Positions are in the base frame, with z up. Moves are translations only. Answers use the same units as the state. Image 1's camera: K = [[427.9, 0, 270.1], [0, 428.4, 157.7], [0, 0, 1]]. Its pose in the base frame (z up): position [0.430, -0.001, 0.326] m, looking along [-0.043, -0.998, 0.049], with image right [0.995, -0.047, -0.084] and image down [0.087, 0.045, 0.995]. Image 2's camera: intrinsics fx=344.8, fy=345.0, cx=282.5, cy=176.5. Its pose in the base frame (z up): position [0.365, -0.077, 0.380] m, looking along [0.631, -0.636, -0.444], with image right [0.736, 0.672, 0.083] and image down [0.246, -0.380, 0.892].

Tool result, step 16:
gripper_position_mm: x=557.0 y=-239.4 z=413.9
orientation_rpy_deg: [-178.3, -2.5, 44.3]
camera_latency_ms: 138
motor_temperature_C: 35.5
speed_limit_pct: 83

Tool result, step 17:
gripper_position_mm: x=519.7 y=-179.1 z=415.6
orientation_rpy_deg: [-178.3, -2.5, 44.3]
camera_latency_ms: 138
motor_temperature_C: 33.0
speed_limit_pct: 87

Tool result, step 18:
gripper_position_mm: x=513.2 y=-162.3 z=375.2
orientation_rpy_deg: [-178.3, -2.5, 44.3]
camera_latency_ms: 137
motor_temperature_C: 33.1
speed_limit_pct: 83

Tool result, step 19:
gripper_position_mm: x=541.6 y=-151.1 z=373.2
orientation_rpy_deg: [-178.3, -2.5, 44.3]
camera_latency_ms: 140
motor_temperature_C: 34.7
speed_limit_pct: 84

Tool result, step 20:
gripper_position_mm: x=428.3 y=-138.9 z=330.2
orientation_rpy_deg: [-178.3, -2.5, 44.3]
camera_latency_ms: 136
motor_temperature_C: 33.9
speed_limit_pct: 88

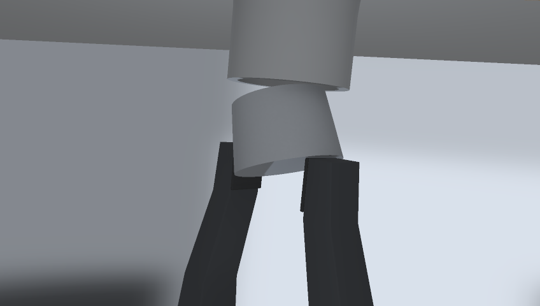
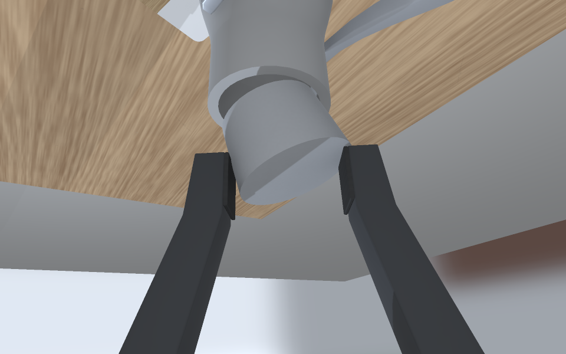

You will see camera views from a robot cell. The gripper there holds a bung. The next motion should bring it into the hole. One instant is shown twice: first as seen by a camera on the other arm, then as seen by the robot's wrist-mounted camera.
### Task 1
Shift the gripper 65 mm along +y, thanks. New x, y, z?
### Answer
x=428.3 y=-73.9 z=330.2
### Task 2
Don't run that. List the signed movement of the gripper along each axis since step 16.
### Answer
x=-128.7 y=100.5 z=-83.7
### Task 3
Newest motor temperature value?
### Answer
33.9 C
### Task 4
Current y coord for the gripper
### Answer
-138.9
